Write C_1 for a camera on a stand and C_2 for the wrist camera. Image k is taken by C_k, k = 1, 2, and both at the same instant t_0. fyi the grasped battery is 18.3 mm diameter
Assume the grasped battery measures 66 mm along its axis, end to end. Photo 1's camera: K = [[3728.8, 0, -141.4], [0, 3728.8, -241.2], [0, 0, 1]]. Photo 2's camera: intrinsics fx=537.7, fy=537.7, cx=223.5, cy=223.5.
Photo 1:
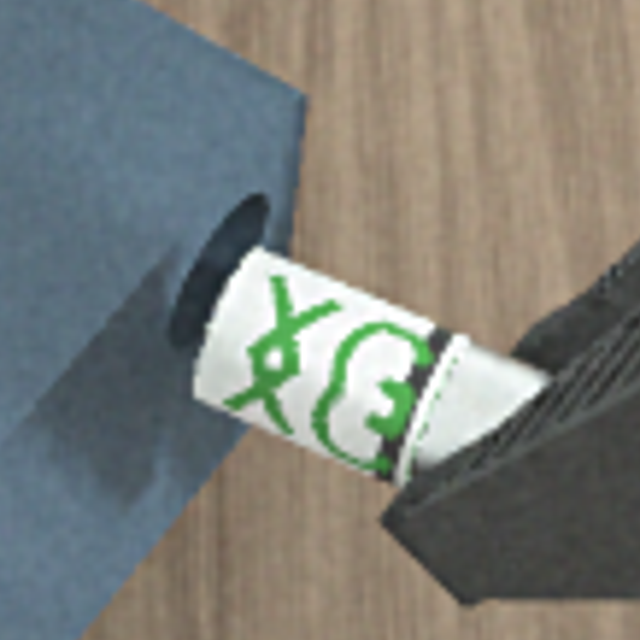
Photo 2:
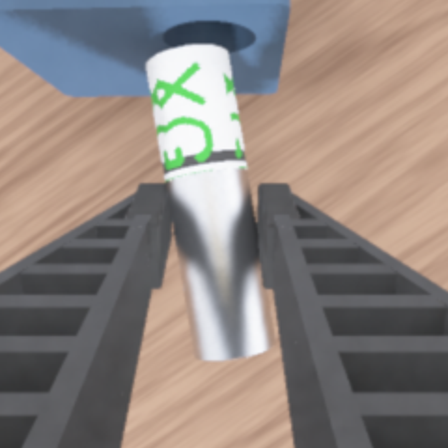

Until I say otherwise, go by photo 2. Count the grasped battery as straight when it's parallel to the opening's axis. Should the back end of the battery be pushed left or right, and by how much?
Left, 9°
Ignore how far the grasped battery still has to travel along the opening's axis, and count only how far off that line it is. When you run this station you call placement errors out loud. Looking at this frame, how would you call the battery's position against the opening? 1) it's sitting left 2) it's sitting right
1
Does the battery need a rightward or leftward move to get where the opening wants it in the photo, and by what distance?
Rightward, 4.9 mm
